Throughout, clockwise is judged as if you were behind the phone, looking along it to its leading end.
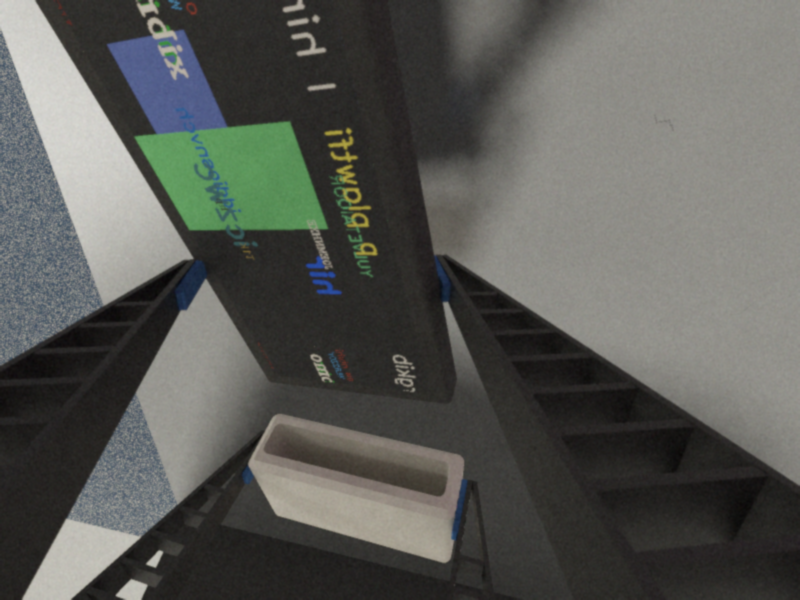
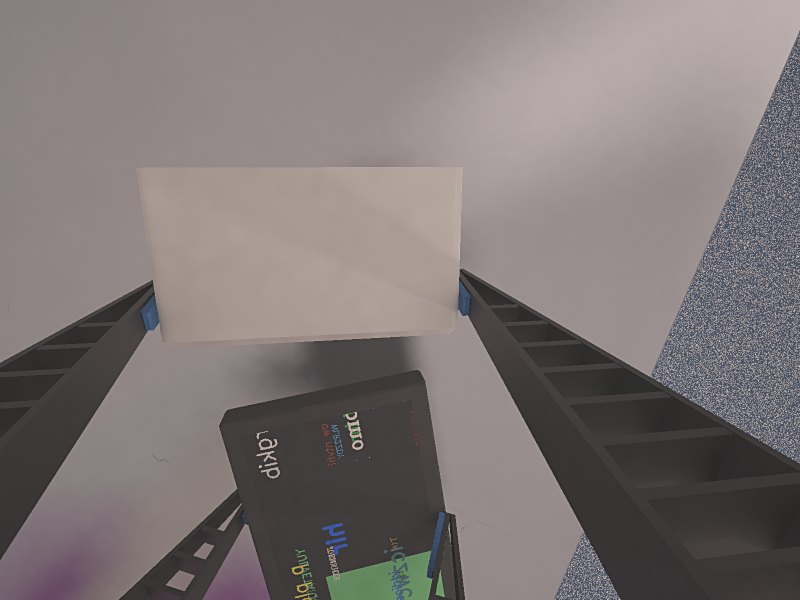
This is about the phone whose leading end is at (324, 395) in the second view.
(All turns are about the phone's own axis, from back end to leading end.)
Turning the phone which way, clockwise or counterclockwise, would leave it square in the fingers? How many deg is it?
23° counterclockwise
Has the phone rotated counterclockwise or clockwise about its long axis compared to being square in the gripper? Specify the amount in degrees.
23° clockwise
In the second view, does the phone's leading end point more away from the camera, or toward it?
toward
